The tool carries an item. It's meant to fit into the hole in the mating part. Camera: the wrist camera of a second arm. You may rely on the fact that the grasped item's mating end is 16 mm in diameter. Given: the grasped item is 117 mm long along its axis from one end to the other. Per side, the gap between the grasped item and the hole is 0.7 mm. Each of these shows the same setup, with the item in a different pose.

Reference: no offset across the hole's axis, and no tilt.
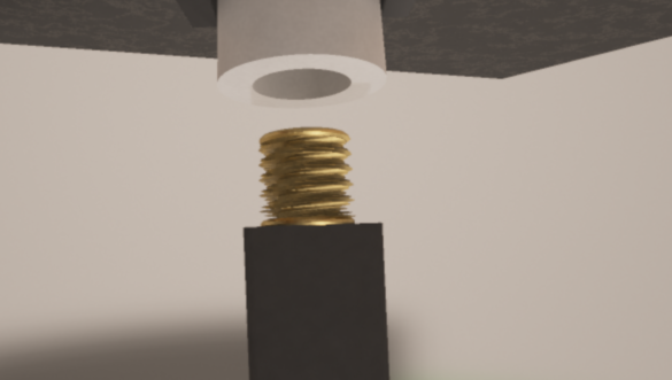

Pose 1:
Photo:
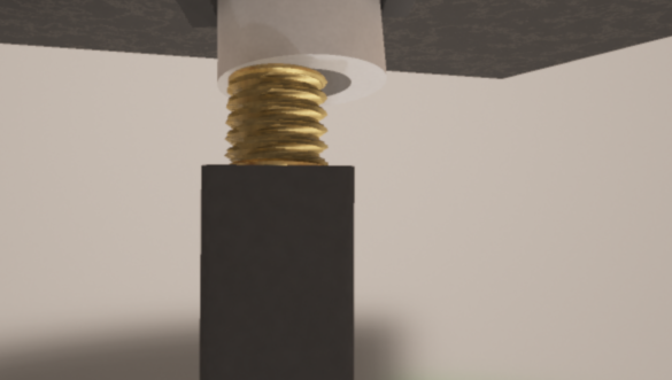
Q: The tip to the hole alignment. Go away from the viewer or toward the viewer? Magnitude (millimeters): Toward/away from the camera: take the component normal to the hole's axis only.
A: away, 8.9 mm
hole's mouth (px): (301, 85)
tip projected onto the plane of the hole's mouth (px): (276, 69)
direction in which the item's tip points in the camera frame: [0.00, -0.97, 0.26]
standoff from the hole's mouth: 1.6 mm

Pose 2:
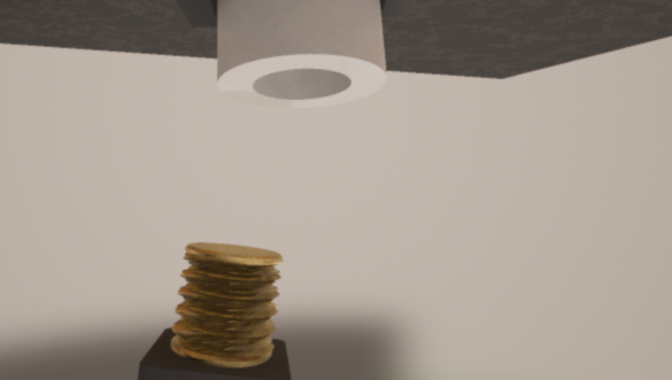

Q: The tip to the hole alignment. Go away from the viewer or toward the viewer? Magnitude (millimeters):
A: away, 1.0 mm
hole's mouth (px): (301, 85)
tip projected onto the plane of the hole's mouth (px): (234, 85)
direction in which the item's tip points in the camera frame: [0.12, -0.97, 0.20]
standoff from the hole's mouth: 27.2 mm
